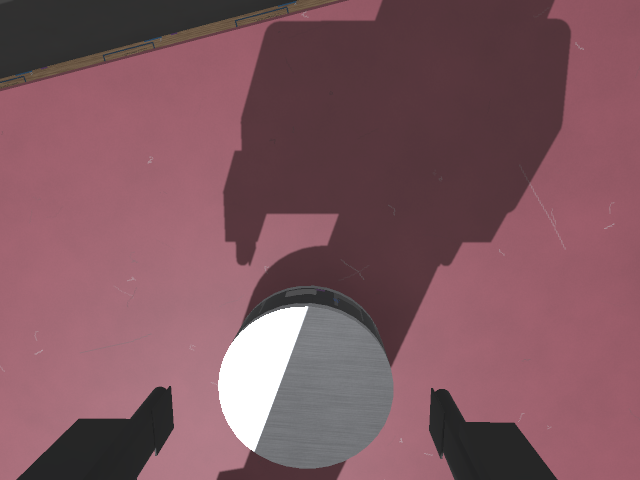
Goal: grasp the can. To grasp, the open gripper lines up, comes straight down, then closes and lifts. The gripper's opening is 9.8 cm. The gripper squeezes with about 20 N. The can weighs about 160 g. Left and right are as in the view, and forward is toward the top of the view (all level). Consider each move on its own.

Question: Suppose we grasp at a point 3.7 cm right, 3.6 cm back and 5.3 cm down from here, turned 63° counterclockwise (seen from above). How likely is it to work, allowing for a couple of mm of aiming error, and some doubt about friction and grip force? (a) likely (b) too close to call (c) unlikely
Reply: c

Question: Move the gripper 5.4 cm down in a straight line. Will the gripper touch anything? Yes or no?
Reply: No

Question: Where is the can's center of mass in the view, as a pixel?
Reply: (307, 372)

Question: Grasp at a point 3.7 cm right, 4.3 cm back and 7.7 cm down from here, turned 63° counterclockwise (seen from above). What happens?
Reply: A finger hits the table on the way in.

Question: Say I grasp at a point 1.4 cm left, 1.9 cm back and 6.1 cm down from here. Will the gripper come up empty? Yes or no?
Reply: Yes

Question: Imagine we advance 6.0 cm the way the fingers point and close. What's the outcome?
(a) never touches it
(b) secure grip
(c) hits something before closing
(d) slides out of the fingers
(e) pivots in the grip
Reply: b

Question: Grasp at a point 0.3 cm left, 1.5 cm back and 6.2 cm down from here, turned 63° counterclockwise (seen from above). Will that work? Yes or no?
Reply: Yes

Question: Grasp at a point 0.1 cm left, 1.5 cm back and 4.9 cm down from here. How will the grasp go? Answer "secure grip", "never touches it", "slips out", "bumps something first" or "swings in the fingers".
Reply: secure grip

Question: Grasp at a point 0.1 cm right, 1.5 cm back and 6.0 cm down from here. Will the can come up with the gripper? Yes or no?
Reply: Yes

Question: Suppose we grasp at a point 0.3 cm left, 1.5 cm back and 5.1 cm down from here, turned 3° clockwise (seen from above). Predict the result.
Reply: It's held firmly, and lifts cleanly.

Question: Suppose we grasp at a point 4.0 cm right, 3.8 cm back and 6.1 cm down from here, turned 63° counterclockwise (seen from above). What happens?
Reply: It slips out as the fingers close.

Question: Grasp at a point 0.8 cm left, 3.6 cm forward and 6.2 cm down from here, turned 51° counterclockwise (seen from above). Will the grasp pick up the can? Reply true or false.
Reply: false

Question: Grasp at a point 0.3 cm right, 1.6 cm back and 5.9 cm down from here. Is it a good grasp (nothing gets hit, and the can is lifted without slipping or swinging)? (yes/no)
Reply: yes
